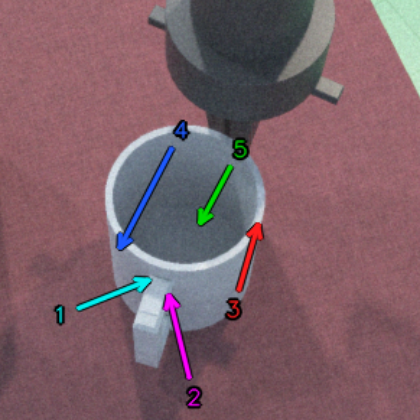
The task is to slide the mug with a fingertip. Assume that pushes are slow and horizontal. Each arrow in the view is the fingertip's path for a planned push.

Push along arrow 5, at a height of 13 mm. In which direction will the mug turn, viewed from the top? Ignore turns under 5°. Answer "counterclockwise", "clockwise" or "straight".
straight
